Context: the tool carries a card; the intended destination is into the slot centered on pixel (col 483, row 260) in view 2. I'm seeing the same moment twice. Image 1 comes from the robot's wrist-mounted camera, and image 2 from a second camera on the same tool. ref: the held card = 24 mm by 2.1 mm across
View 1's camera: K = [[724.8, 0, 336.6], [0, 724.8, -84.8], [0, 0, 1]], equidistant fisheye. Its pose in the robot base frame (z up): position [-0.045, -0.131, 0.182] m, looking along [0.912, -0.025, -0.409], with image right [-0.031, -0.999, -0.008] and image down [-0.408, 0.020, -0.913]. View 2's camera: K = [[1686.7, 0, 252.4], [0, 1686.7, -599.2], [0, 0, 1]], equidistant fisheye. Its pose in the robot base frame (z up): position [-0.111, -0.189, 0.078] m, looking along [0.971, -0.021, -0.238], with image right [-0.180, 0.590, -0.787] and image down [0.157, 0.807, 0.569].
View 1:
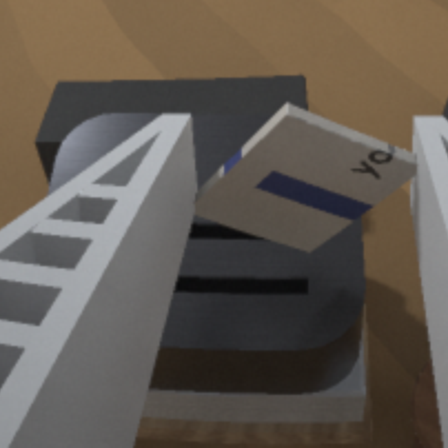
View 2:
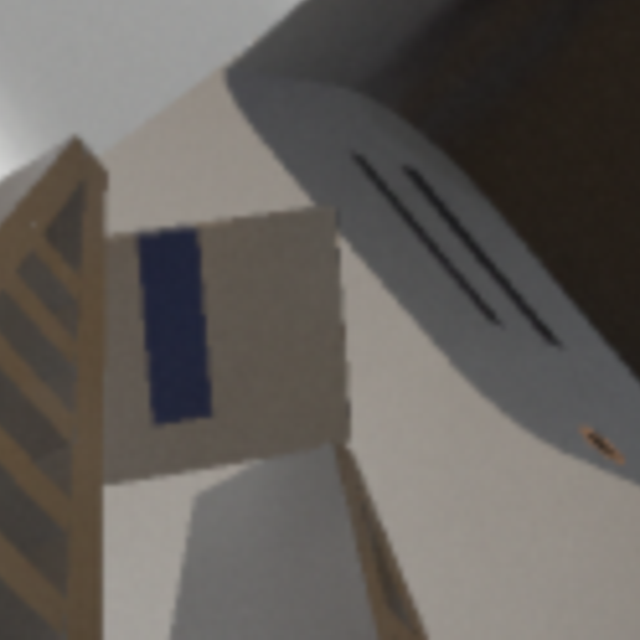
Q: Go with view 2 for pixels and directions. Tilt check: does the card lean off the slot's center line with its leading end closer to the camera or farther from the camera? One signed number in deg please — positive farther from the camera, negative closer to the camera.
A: +15
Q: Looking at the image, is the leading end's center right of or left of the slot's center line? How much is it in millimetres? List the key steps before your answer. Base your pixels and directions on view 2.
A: Leading end at [341, 324], slot at [483, 260]
Gap along the axis ≈ 13.3 mm
Pushed straight in, it lands at [439, 230]
Its miss has a component of 52.3 px left
Scale that way ≈ 10.25 px/mm
Offset = 52.3 / 10.25 = 5.1 mm
Answer: 5.1 mm left
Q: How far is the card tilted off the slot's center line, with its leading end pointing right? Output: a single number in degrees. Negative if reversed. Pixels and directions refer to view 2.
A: +31
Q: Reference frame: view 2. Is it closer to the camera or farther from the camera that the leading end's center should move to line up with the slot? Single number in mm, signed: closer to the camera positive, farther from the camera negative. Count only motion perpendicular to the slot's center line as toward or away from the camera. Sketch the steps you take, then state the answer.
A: View 2: leading end at [341, 324], slot at [483, 260]
View 1: leading end at [249, 228], slot at [239, 285]
Let g be the gap along the axis, d the offset away from view 2's camera, and s the offset to the right in view 2
s ≈ -5.1 mm
In view 2 it looks 13.7 mm out along the axis: 0.97 g + 0.25 d = 13.7
In view 1 it looks 9.1 mm out along the axis: 0.4 g + 0.9 d - 0.16 s = 9.1
Solving: g = 13.3 mm, d = 3.3 mm
Answer: +3.3
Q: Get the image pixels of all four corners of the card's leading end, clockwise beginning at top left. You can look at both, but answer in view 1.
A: [186, 201], [309, 242], [309, 252], [185, 211]
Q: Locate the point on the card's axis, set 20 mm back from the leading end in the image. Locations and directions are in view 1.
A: [313, 176]
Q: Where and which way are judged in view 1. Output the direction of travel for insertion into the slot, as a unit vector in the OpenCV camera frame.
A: [0.00, 0.79, 0.62]
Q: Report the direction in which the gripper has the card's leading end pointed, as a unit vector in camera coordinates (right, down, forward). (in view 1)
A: [-0.56, 0.68, 0.47]
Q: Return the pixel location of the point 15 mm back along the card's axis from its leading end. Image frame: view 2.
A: [188, 350]
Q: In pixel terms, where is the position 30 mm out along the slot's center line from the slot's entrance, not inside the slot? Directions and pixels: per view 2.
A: [252, 479]
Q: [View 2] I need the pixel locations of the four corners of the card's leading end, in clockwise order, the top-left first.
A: [328, 203], [337, 207], [353, 441], [344, 434]
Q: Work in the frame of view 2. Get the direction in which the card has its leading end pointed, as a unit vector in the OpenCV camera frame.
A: [0.94, 0.02, 0.35]
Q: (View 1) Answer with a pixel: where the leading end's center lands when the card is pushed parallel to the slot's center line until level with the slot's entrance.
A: [256, 260]
